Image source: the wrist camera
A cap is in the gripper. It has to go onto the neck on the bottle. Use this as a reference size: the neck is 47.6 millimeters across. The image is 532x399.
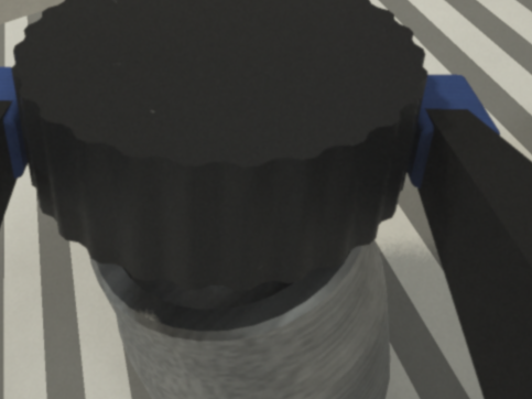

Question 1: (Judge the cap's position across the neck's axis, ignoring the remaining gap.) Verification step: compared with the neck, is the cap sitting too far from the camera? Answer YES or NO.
NO

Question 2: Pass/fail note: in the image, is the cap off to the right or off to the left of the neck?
Off to the right

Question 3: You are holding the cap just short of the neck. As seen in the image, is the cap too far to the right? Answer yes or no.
Yes

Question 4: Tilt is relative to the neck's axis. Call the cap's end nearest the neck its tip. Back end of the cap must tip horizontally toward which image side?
Left

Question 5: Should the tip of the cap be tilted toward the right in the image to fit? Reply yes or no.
yes

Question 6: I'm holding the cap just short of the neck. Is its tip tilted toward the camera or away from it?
Toward the camera.

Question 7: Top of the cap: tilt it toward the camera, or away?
Toward

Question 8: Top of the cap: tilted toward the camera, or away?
Away
